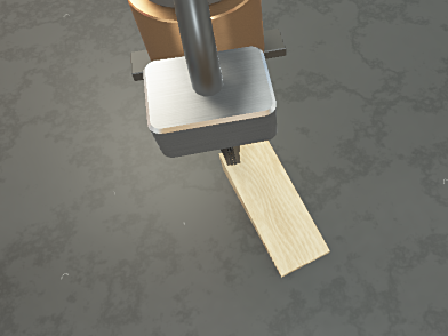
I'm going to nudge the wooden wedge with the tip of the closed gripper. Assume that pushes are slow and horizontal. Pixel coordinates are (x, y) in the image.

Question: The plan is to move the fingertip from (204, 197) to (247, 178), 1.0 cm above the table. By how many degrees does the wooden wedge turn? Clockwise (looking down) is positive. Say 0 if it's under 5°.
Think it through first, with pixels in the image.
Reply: In the image, it goes mostly right.
The center of mass is at (264, 190).
The push's line passes above the center of mass.
Pushing right, above the center of mass, turns it clockwise.
Answer: 16
